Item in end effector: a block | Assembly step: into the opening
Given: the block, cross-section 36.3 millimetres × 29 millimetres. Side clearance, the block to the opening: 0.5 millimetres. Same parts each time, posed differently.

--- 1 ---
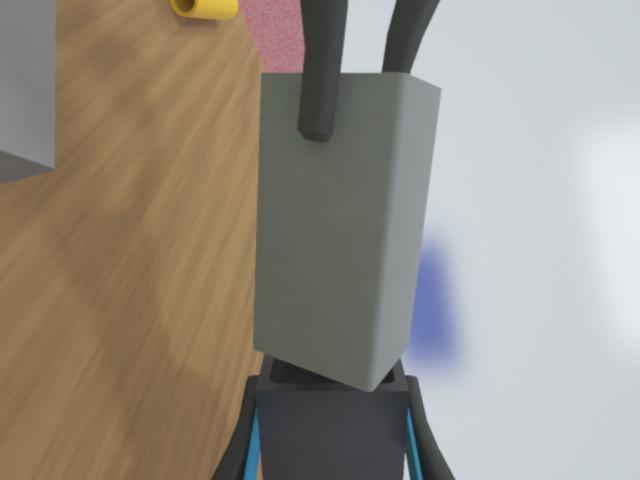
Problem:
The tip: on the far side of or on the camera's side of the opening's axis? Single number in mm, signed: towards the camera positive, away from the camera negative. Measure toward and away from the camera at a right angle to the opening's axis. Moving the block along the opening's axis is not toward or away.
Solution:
14.0
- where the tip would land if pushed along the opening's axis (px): (332, 380)
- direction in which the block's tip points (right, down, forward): [-0.07, 0.97, 0.25]

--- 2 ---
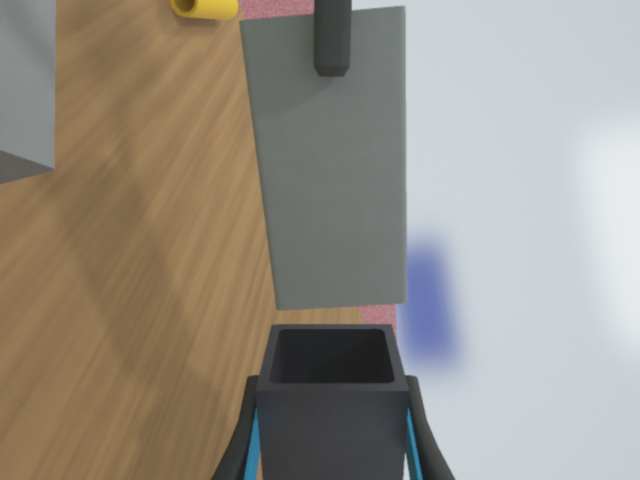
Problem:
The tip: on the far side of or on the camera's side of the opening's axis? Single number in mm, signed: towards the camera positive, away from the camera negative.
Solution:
0.6
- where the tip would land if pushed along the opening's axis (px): (340, 354)
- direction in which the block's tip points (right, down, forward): [0.08, 0.93, 0.36]

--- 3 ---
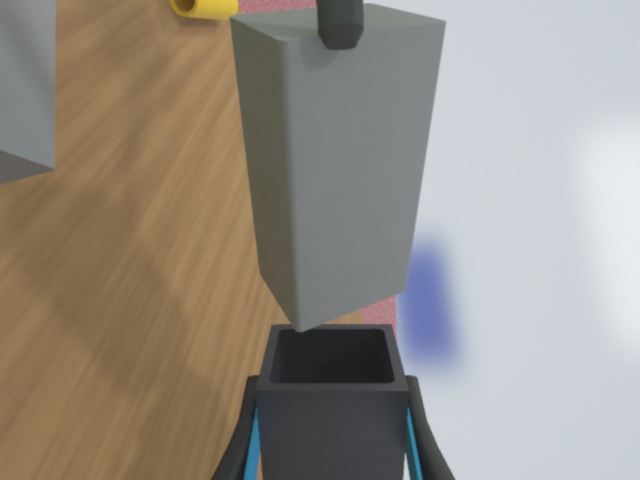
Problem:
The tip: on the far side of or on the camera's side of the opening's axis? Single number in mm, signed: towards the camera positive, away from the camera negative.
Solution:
0.3
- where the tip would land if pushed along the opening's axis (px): (331, 353)
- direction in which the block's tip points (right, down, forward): [0.01, 0.81, 0.59]

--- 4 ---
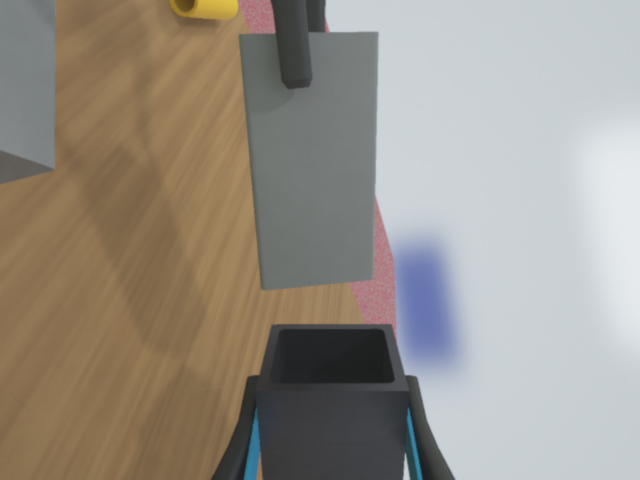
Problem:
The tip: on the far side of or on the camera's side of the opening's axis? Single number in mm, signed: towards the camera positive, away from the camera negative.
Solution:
-17.3
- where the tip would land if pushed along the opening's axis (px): (314, 325)
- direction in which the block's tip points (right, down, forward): [0.03, 0.93, 0.37]

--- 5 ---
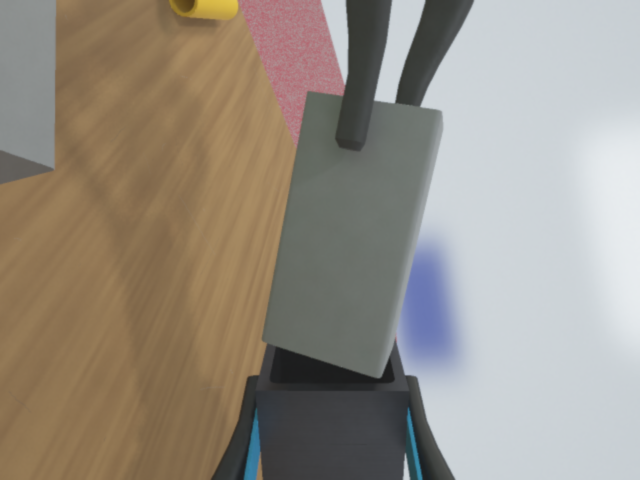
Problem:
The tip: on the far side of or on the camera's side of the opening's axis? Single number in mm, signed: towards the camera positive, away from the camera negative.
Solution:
3.4
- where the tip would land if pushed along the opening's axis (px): (331, 359)
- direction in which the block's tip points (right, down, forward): [-0.19, 0.97, 0.14]

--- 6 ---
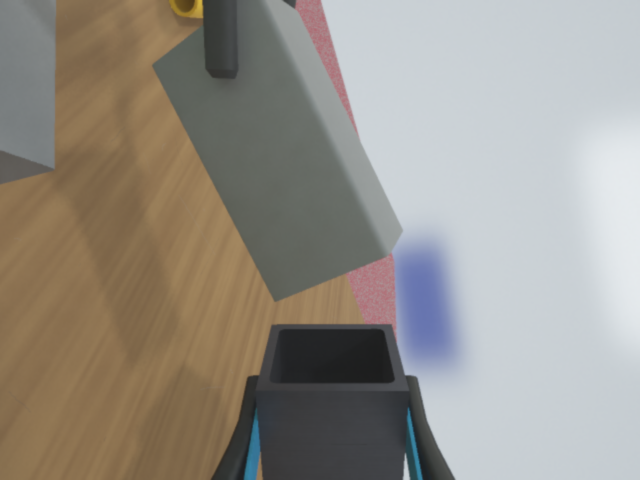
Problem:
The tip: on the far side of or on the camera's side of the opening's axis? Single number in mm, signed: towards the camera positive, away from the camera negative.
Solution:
2.2
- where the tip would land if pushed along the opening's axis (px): (341, 357)
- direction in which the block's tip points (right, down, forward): [0.45, 0.89, 0.09]

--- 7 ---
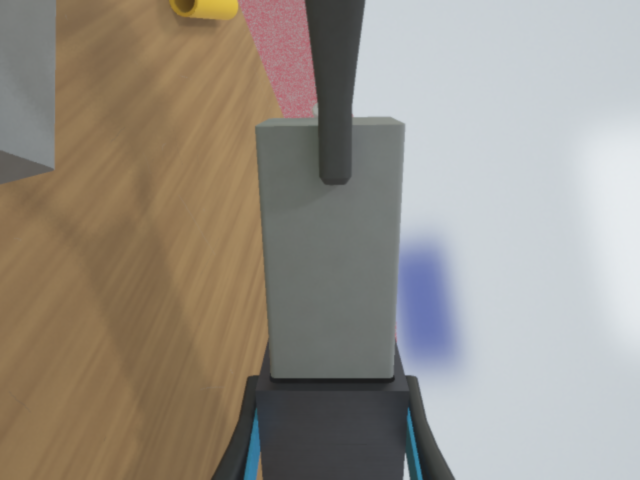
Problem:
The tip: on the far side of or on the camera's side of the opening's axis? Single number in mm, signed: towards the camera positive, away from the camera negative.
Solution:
0.0
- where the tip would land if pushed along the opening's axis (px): (331, 353)
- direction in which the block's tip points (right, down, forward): [0.02, 0.94, 0.34]

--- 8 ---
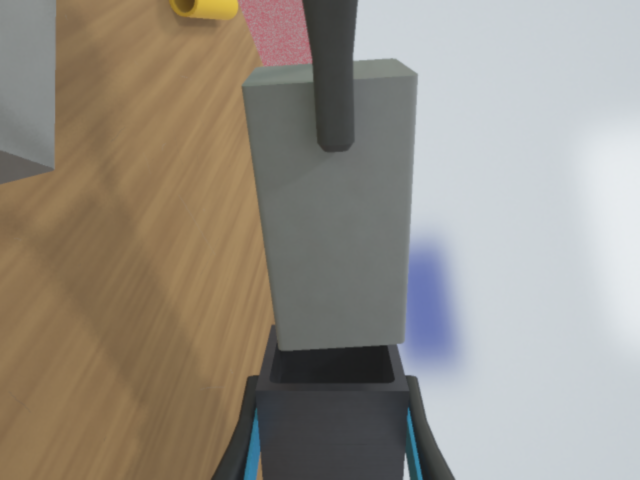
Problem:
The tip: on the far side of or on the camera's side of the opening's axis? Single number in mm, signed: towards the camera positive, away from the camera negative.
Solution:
0.7
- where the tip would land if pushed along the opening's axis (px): (338, 354)
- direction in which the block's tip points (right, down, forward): [0.06, 0.87, 0.49]
